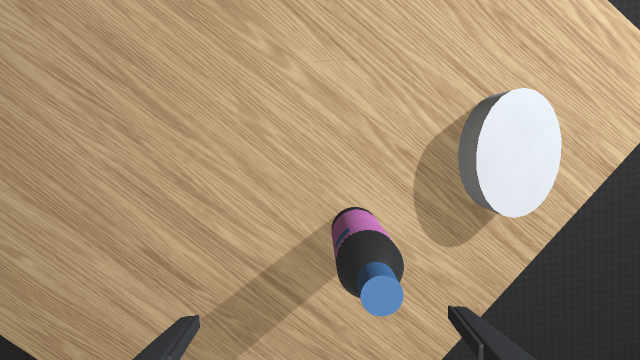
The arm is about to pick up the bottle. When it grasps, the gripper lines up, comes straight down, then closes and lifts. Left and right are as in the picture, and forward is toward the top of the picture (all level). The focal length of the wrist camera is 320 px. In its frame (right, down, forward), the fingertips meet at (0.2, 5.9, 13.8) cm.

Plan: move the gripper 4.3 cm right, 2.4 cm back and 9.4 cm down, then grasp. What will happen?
It's held firmly, and lifts cleanly.
